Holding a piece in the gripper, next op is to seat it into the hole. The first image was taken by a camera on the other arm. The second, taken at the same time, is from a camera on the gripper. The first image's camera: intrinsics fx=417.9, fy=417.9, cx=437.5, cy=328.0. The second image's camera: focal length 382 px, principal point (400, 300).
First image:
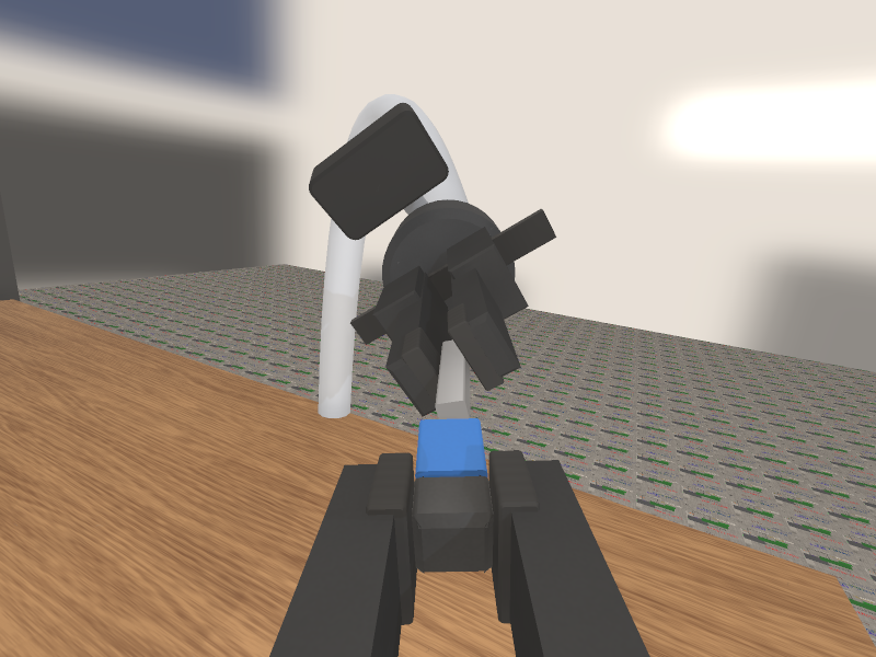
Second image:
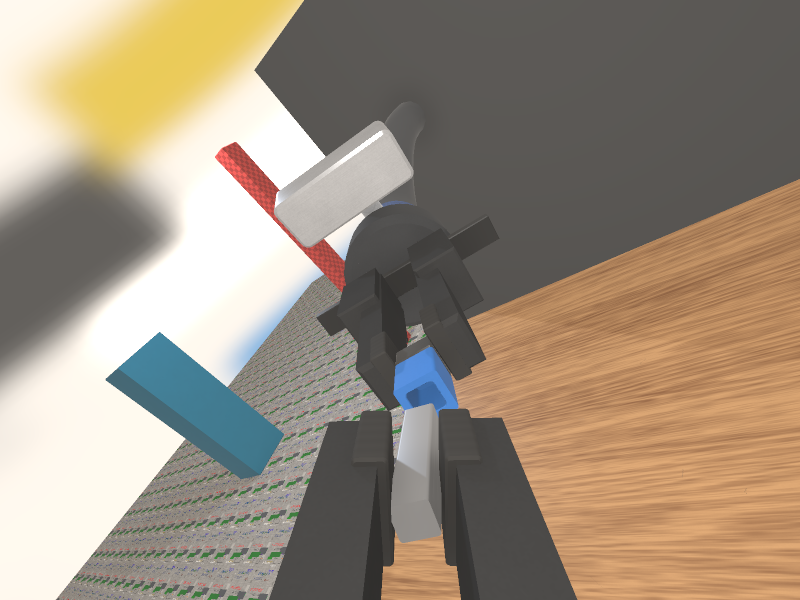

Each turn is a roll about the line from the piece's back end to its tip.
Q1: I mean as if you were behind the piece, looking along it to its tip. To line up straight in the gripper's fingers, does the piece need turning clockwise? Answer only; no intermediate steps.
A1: yes
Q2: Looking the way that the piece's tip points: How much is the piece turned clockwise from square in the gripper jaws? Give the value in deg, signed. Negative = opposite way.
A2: -18
